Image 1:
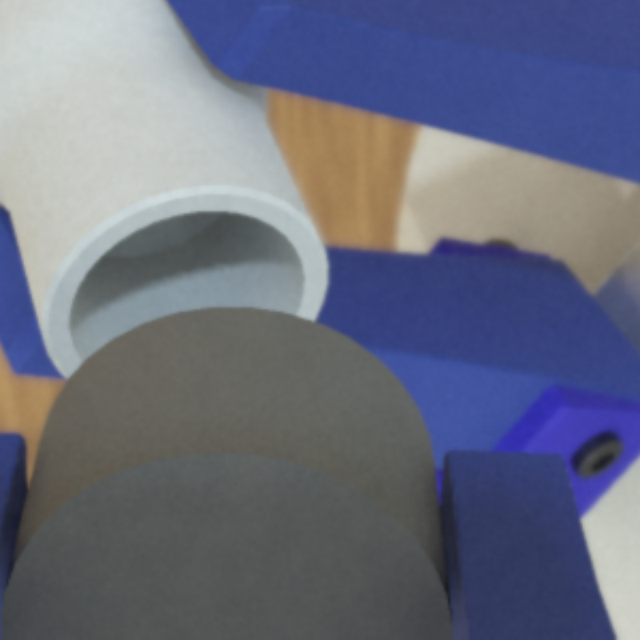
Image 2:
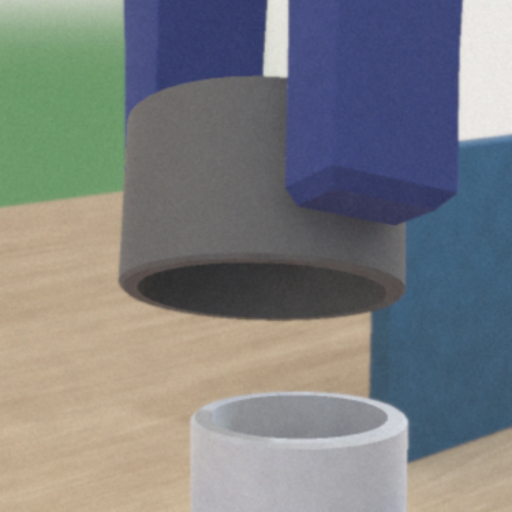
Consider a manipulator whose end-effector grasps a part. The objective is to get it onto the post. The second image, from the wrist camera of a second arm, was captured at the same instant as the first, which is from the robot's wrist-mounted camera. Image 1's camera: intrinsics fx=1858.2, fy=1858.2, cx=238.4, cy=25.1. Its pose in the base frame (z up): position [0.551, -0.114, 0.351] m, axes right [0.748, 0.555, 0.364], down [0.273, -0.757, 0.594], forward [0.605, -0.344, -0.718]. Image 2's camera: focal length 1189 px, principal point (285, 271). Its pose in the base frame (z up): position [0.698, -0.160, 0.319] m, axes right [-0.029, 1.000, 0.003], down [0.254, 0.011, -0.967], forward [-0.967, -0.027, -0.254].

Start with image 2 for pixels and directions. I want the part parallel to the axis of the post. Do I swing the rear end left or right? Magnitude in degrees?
left, 1°

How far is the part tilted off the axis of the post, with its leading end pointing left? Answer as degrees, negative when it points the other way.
1

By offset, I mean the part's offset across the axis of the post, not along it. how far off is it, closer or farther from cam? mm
closer, 1.9 mm

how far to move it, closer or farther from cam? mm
farther, 1.9 mm

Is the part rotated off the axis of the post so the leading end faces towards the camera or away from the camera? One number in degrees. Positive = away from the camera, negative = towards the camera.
-21
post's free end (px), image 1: (188, 305)
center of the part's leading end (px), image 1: (235, 475)
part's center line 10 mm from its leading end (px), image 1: (228, 605)
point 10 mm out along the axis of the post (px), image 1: (236, 438)
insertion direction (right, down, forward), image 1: [-0.26, -0.56, 0.79]
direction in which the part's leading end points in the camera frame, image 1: [0.03, -0.39, 0.92]
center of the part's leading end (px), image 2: (262, 293)
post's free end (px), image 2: (298, 415)
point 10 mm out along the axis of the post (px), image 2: (299, 282)
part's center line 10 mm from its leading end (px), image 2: (266, 161)
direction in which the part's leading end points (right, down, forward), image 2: [-0.02, 0.97, -0.24]
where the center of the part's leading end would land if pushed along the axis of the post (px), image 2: (262, 421)
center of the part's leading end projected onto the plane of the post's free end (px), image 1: (191, 348)

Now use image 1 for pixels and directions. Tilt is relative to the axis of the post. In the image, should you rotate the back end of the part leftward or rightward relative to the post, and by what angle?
Rightward, 13°
